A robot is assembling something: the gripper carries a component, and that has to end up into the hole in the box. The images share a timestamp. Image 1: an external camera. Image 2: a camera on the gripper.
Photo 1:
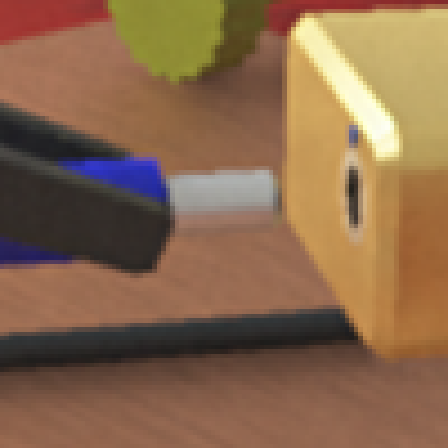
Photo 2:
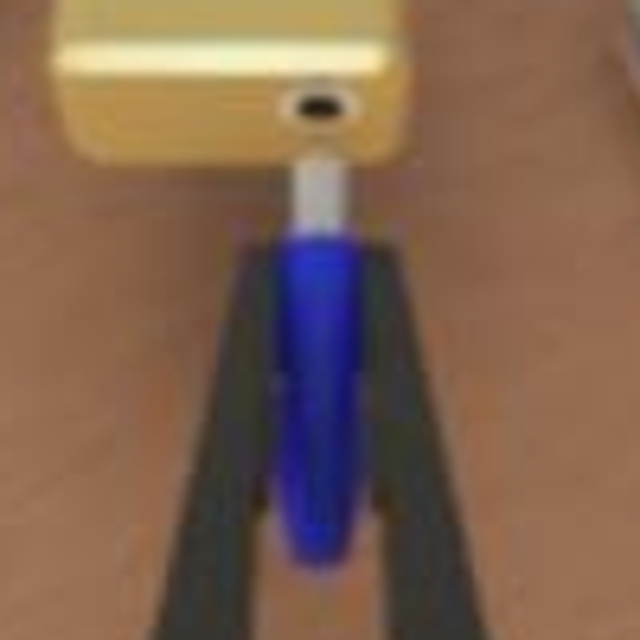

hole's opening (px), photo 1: [354, 196]
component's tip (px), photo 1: [278, 200]
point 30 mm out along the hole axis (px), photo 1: [20, 216]
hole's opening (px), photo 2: [319, 107]
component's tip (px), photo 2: [320, 161]
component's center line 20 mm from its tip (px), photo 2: [319, 328]
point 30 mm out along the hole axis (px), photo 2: [319, 355]
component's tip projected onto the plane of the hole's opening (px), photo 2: [320, 107]
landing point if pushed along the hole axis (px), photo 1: [354, 196]
